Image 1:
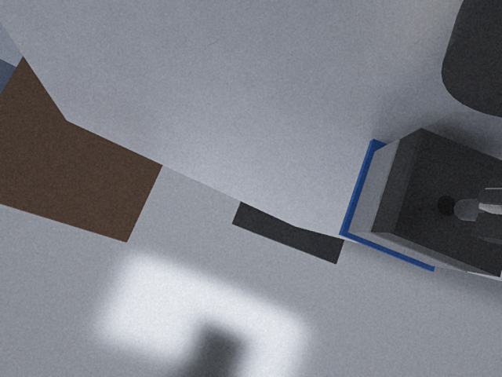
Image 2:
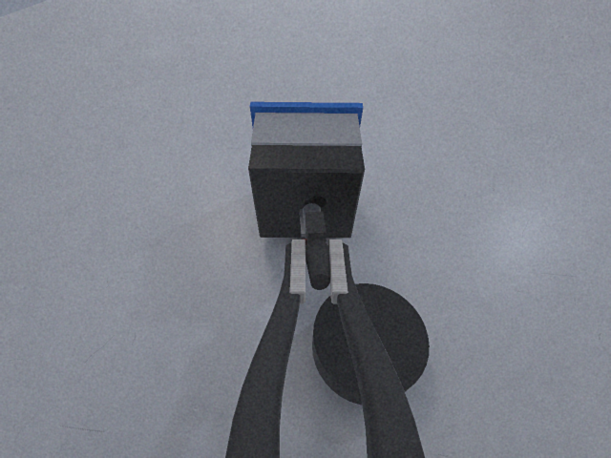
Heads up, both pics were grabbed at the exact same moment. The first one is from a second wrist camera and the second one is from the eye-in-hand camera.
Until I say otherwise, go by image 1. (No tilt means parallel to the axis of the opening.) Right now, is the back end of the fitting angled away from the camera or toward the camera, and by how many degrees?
Toward the camera, 7 degrees

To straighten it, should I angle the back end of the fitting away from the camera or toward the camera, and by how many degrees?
Away from the camera, 7 degrees

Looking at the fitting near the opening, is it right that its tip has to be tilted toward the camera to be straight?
Yes

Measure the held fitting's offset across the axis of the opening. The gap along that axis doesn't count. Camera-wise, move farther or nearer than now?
Nearer

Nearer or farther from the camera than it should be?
farther

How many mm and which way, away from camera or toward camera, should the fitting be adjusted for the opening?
2.1 mm toward the camera.

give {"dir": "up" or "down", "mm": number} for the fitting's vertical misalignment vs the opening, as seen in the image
{"dir": "down", "mm": 2.4}

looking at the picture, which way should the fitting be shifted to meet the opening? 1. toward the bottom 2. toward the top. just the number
2
